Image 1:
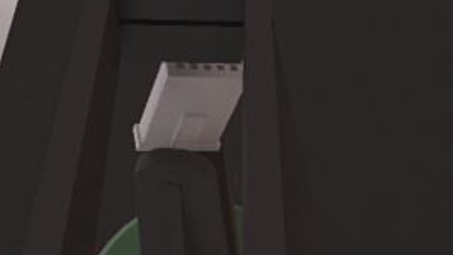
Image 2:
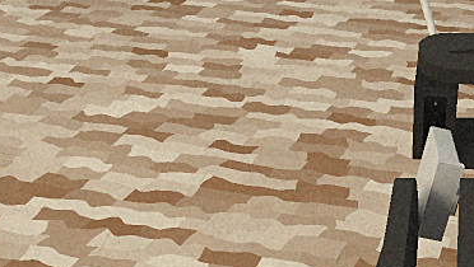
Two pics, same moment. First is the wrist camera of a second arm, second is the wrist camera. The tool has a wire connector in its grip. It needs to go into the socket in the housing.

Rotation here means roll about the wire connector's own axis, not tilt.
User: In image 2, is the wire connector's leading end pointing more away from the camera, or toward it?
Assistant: away
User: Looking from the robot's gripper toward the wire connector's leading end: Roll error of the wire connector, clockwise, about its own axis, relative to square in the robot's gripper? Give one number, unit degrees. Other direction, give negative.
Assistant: +17
